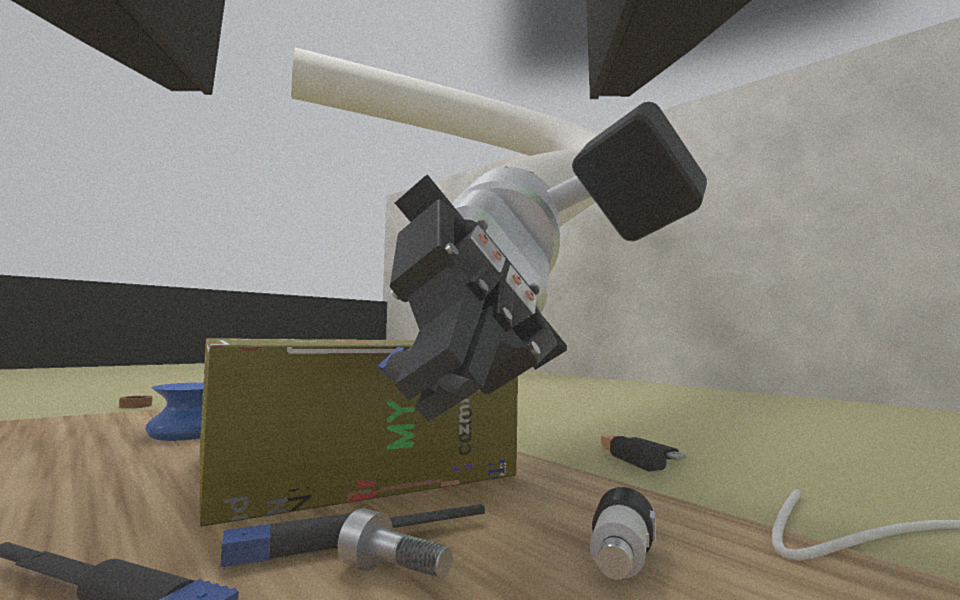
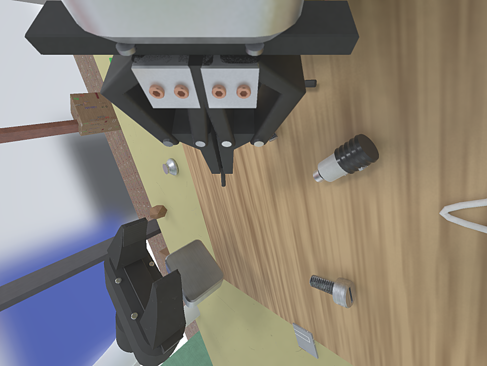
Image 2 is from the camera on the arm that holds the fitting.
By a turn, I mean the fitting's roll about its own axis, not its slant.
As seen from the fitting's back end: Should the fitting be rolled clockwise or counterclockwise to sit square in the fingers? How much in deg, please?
0°
